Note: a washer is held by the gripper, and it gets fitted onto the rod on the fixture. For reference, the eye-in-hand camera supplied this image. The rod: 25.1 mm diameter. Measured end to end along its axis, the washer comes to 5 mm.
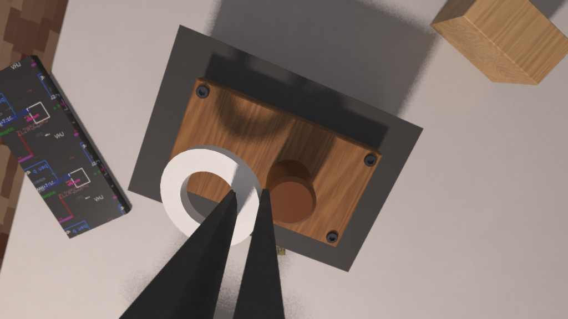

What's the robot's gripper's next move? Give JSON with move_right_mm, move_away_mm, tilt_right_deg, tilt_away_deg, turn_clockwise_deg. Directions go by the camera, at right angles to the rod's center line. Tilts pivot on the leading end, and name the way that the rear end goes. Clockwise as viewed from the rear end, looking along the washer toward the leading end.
{"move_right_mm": 33.8, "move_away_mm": 2.0, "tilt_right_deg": 14, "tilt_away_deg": -8, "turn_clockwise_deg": 0}

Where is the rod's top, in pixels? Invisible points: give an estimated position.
x=290, y=202

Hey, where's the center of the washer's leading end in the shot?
x=213, y=194

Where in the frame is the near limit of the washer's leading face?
x=219, y=146

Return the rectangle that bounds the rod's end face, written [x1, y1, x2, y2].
[267, 181, 312, 223]

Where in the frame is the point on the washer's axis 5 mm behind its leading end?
x=208, y=199

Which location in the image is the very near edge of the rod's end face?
x=295, y=182

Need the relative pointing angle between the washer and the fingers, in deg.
16

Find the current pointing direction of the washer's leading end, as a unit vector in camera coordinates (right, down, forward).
[0.27, -0.33, 0.90]

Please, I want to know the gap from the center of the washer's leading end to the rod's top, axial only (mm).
14

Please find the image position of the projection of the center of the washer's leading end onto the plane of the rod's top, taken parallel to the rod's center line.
x=219, y=184
